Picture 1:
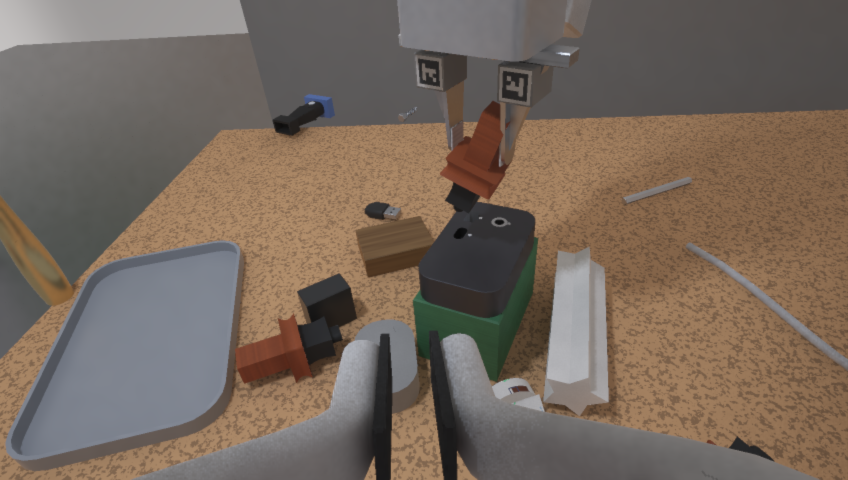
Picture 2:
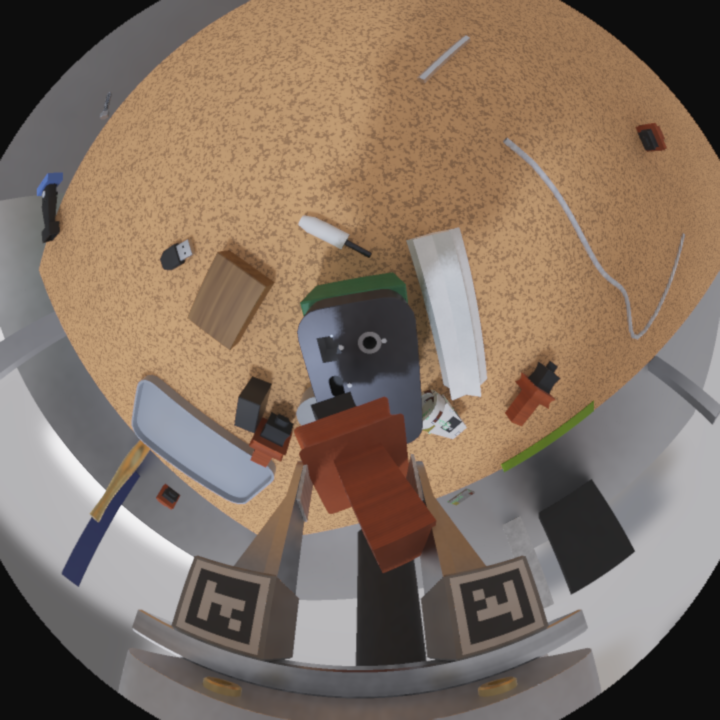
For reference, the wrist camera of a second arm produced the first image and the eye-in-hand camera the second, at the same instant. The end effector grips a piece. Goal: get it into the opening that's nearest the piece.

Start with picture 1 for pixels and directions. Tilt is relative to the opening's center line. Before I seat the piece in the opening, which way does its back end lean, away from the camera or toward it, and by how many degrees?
Toward the camera, by 6 degrees.
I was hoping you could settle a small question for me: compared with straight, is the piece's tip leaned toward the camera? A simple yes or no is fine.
No
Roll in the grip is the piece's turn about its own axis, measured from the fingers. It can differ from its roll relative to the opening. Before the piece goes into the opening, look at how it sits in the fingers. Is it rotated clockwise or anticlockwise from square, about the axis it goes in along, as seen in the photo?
It's rotated anticlockwise from square.
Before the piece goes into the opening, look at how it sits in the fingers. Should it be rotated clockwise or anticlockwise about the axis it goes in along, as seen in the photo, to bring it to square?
It should be rotated clockwise.
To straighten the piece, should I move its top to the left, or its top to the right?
Top to the left
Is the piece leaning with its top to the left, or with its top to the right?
Top to the right
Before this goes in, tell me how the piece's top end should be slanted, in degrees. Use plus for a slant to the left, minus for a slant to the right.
+19°
